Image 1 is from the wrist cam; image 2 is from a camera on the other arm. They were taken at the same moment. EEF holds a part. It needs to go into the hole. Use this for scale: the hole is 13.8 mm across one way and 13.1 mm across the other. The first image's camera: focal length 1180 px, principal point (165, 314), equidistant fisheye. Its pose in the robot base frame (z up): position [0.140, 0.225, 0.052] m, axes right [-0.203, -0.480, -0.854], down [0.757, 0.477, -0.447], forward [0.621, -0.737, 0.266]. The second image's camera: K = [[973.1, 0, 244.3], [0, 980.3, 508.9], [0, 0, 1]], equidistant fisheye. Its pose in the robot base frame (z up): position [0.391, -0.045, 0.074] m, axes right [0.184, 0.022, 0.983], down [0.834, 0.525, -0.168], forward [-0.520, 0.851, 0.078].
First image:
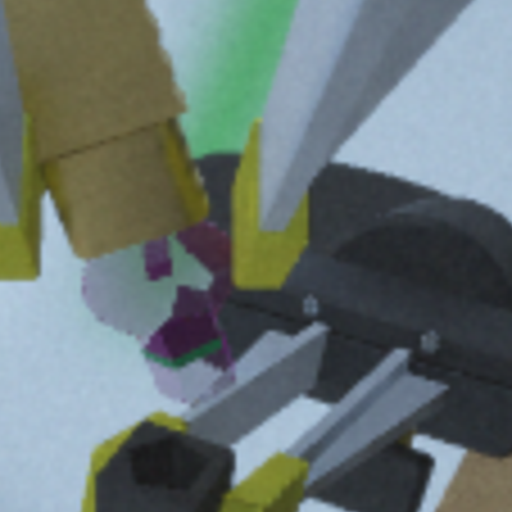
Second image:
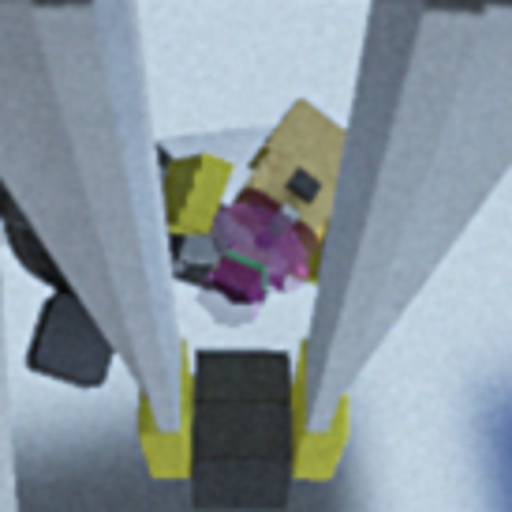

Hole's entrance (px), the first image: (167, 463)
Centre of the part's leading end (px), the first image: (201, 381)
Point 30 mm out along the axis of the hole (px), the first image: (175, 309)
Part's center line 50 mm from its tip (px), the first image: (87, 88)
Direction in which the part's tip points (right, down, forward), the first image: [0.32, 0.83, 0.46]
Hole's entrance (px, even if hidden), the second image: (241, 378)
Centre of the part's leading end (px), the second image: (225, 304)
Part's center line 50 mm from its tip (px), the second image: (306, 173)
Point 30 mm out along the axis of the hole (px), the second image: (242, 265)
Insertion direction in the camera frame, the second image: [0.00, 0.85, -0.53]
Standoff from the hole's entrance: 15.5 mm
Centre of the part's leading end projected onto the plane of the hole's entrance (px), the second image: (224, 365)
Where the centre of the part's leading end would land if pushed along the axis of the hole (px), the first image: (195, 457)

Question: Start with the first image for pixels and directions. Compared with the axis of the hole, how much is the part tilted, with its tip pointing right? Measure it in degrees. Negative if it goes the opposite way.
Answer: 21

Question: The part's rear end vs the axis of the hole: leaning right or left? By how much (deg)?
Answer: Left, 21 deg

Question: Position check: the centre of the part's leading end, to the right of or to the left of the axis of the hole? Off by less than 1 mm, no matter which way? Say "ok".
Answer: Right

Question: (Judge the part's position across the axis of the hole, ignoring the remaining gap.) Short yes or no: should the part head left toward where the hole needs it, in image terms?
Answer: Yes

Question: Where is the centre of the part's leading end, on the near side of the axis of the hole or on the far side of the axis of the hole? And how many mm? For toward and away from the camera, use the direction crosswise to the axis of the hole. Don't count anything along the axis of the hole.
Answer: Far side, 2.0 mm

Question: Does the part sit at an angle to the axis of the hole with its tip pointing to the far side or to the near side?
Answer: Near side
